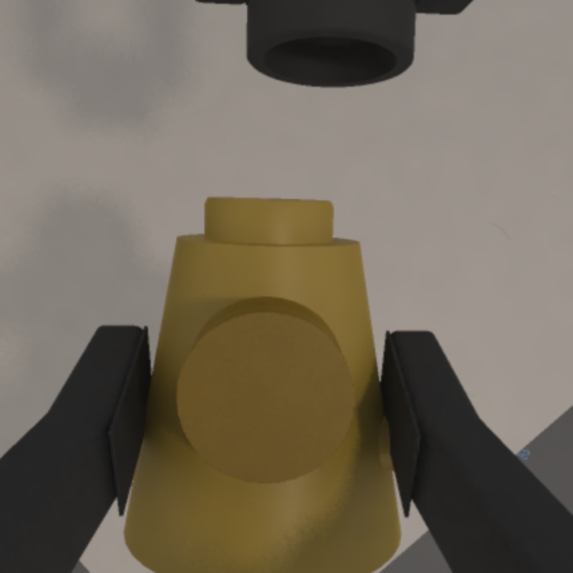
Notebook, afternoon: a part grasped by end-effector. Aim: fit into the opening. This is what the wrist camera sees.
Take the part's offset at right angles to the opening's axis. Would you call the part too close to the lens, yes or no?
Yes
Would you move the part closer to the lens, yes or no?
No
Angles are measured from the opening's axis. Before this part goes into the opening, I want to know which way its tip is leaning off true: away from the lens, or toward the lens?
Toward the lens
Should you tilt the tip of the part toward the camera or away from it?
away
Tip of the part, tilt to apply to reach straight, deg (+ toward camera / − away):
-9°
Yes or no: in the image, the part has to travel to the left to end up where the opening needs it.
No
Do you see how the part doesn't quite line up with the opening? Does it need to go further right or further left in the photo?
It needs to go further right.
